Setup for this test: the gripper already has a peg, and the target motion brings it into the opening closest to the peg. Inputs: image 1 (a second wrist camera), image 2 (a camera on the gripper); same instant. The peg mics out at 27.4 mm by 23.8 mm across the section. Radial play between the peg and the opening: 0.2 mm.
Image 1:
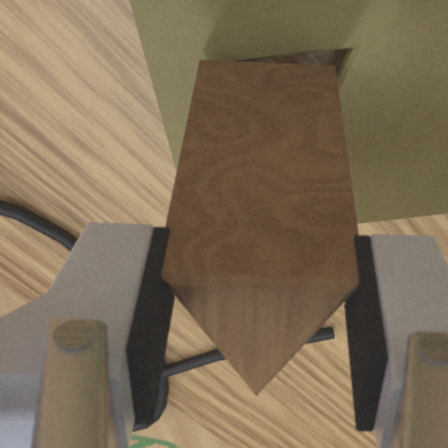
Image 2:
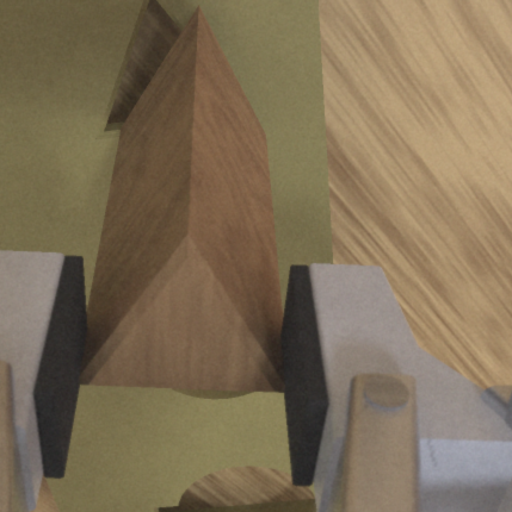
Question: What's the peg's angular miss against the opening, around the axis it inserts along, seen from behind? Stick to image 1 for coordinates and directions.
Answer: 11.0 degrees clockwise

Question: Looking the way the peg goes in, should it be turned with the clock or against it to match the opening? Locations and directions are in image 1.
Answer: Against it

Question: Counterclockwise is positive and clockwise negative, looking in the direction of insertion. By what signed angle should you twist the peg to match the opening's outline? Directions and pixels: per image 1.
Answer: +11.0°

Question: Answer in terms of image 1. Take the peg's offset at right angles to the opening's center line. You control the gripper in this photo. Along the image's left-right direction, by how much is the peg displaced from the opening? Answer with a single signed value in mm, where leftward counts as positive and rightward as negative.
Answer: +5.1 mm

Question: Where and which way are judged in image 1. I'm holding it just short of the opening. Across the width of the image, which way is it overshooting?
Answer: To the left.

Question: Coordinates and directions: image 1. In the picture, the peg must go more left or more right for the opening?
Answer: More right
